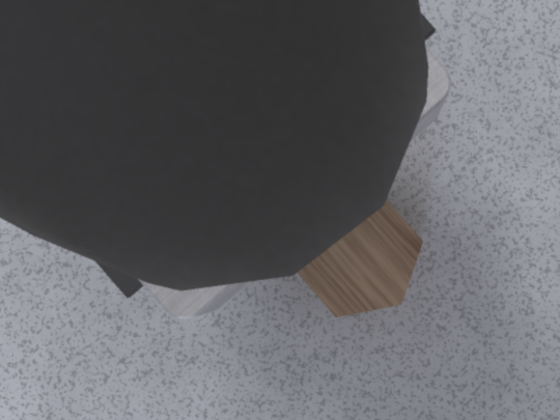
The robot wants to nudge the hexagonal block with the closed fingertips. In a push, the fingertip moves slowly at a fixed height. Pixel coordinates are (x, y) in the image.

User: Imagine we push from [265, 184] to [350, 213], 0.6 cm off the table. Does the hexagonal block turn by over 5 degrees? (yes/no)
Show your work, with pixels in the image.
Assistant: In the image, it goes mostly right.
The center of mass is at [357, 254].
The push's line passes above the center of mass.
Pushing right, above the center of mass, turns it clockwise.
Answer: yes
